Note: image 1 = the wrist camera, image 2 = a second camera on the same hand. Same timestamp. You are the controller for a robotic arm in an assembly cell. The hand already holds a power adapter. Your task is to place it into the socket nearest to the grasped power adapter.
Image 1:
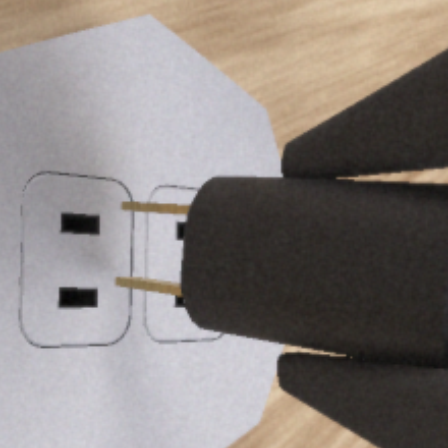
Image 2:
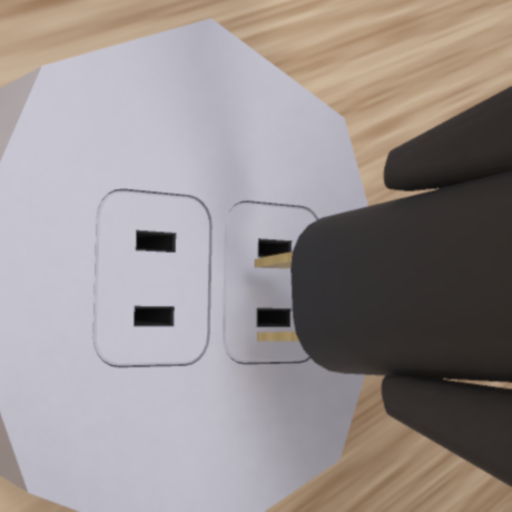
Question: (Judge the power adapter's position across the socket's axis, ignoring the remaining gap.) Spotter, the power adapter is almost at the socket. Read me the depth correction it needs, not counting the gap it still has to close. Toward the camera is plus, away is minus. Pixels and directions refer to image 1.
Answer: +6 mm
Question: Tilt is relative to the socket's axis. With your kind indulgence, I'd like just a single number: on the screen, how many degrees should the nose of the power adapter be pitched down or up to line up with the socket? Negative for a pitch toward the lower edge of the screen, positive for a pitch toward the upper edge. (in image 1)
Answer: -5°
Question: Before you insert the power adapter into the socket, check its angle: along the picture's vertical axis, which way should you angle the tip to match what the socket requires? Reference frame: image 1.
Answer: Down
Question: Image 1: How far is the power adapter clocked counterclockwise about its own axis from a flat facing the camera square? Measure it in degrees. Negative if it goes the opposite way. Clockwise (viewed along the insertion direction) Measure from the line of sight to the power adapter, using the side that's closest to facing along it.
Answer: +2
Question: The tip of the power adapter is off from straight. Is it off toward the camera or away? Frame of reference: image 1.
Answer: toward
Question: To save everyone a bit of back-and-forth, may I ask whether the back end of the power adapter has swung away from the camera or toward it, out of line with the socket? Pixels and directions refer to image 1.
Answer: Away
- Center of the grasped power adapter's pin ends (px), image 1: [129, 243]
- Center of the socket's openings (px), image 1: [79, 260]
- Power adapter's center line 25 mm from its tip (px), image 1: [252, 257]
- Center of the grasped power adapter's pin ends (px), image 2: [270, 300]
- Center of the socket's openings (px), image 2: [274, 283]
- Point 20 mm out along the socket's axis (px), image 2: [363, 285]
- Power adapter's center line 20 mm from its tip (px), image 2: [347, 293]
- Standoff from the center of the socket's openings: 0.6 cm
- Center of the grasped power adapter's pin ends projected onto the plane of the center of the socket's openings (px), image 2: [247, 299]
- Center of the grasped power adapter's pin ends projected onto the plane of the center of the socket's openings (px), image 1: [108, 244]
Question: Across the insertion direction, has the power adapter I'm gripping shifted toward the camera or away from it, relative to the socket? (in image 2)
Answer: It has shifted toward the camera.
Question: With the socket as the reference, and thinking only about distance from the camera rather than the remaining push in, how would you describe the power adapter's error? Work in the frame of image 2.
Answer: Closer to the camera than the target
